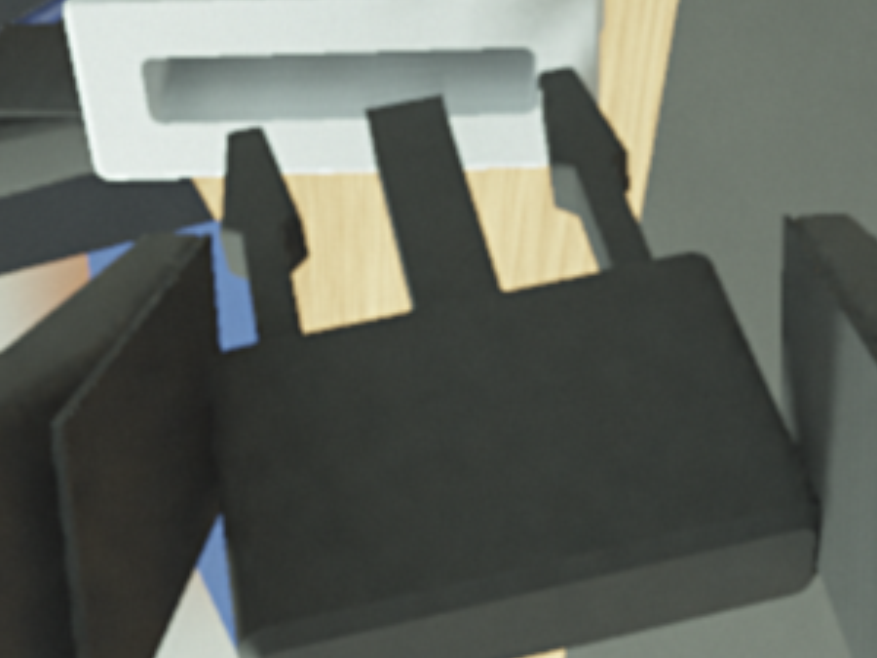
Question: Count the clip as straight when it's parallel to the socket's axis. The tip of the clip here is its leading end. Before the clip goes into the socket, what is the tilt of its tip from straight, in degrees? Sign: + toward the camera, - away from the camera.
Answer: +7°

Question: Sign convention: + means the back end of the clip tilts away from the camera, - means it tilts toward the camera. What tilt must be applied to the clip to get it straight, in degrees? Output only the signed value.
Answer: -7

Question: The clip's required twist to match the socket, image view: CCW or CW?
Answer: CW

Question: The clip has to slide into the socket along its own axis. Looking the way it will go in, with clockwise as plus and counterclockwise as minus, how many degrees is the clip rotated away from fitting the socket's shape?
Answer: -3°

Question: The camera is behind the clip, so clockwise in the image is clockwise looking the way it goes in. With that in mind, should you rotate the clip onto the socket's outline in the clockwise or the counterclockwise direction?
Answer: Rotate it in the clockwise direction.

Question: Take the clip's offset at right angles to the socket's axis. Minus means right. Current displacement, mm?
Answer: -5 mm

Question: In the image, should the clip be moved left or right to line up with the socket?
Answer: Left

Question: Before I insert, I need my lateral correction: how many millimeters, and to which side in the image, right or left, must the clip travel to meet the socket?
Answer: 5 mm, left

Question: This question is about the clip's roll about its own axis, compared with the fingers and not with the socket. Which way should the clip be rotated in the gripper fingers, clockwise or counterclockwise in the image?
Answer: Clockwise

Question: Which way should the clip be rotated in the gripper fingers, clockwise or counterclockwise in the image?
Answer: Clockwise

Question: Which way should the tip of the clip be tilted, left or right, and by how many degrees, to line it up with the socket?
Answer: Right, 14 degrees
